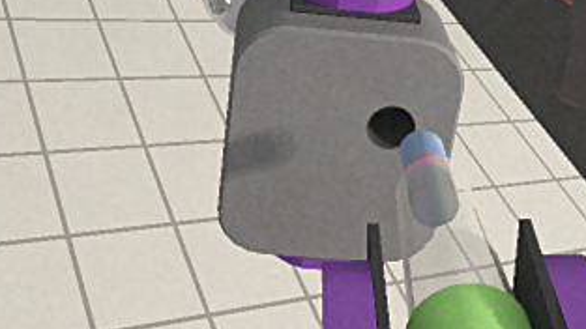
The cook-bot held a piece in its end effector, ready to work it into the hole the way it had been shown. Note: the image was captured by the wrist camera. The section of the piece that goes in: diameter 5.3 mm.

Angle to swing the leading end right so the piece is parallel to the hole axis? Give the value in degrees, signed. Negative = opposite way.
-1
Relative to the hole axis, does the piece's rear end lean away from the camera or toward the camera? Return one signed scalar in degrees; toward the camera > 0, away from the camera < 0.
3
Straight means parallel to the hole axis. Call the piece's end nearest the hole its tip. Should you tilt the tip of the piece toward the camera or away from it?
toward
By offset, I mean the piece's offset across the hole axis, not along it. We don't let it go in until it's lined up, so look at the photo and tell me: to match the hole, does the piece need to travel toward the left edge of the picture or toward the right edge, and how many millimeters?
Toward the left edge, 3 mm
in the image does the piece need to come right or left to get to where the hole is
left
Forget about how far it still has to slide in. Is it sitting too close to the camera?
Yes
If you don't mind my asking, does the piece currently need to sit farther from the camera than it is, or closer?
farther
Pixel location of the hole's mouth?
(390, 127)
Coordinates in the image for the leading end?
(421, 149)
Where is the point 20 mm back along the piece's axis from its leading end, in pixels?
(445, 246)
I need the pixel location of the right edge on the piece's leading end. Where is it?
(442, 144)
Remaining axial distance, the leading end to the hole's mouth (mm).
9 mm
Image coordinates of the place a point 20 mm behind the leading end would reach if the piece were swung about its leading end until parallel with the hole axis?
(450, 253)
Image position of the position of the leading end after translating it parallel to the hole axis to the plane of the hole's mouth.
(410, 112)
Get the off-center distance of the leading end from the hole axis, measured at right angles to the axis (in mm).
3 mm
